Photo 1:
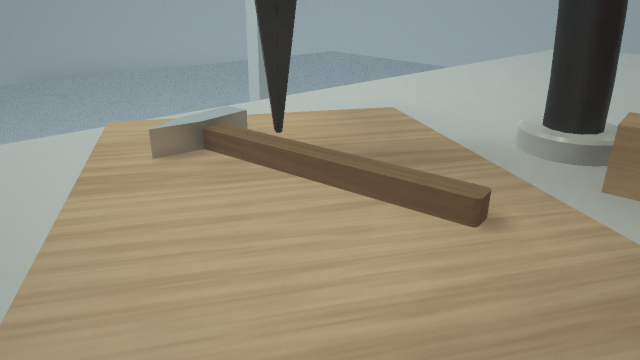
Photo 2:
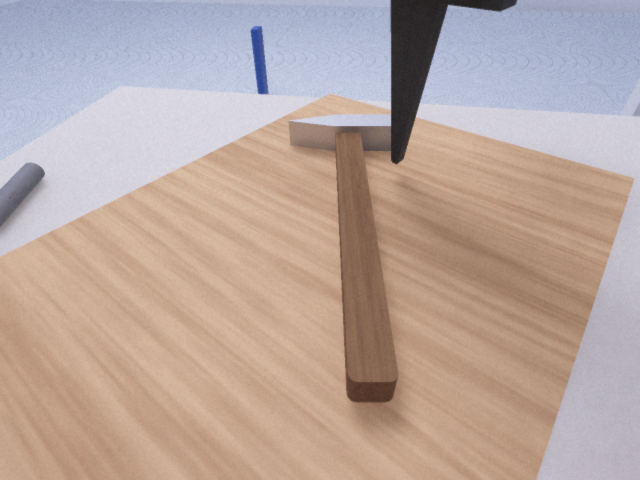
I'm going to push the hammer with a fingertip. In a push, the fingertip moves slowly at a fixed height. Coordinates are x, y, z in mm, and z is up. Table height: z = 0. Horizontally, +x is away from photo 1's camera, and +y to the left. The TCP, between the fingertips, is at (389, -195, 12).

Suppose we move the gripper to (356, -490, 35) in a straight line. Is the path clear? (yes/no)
yes
